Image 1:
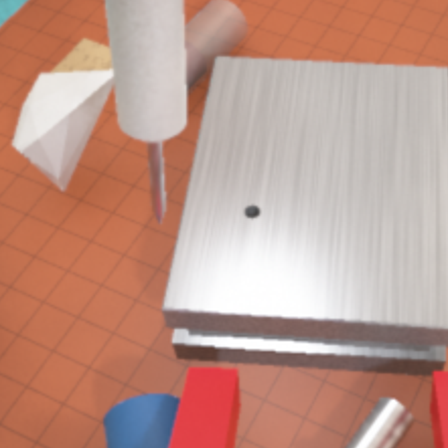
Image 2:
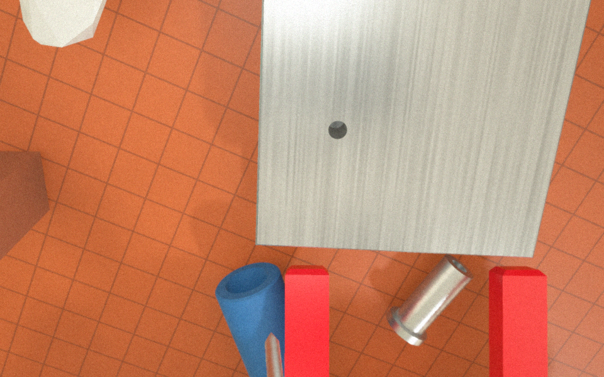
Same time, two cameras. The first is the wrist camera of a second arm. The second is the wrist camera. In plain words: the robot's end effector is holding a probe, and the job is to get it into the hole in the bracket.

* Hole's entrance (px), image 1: (252, 211)
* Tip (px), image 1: (159, 223)
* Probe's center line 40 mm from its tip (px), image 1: (145, 14)
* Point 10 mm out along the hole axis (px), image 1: (249, 182)
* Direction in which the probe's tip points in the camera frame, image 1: [-0.09, 0.67, 0.74]
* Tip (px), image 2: (271, 333)
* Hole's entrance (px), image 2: (337, 130)
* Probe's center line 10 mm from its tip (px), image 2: (274, 365)
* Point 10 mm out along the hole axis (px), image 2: (340, 145)
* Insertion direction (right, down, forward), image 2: [0.00, -0.37, 0.93]
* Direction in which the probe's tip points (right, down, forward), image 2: [-0.10, -0.23, 0.97]
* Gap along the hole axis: 29.9 mm
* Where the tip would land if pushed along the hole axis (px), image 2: (277, 248)
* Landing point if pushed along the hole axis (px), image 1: (184, 312)

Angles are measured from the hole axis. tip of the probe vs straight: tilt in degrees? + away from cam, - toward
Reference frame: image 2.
+8°

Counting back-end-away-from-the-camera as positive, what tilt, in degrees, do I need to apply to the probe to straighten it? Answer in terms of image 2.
8 degrees

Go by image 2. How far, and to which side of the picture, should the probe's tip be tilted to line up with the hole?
6° to the right

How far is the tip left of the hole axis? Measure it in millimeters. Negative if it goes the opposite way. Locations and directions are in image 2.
12.5

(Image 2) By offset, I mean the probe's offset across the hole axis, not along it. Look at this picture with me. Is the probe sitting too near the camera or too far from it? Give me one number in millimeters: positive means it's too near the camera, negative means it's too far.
-25.5 mm

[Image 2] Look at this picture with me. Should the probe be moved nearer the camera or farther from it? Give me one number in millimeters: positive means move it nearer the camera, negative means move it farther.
+25.5 mm

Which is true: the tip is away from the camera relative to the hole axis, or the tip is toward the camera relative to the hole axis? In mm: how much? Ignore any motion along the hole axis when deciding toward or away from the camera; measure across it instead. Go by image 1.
Toward, 22.2 mm

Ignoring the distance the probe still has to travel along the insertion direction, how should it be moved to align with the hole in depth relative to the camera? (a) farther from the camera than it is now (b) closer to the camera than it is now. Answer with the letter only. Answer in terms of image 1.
a

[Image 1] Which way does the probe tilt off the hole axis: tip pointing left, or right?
Left

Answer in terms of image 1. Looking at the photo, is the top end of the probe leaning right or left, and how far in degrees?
Right, 7°
